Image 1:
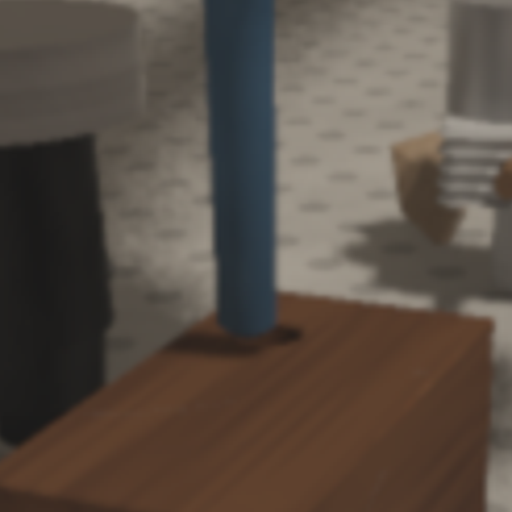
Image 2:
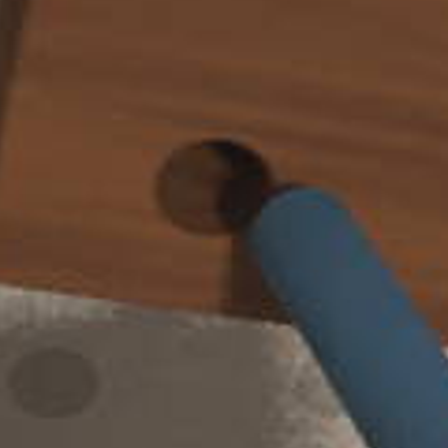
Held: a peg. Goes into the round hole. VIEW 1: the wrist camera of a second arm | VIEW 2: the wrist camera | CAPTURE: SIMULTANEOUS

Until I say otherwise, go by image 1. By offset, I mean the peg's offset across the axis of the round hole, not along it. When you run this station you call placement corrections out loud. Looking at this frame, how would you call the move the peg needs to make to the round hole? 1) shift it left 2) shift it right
2

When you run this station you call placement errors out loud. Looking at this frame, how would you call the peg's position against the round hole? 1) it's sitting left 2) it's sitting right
1

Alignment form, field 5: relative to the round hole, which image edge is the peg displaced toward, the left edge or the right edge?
Left edge

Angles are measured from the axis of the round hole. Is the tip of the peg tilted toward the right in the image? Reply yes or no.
no

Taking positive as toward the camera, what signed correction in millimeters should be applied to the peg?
-5.3 mm

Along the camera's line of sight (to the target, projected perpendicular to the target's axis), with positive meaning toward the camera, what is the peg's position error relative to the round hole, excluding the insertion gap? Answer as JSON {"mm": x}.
{"mm": 5.3}

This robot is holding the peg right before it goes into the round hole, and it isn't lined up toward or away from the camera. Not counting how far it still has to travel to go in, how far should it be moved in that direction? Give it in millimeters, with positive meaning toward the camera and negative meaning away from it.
-5.3 mm

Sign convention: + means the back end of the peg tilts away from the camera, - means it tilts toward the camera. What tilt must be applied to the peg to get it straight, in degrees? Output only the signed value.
+13
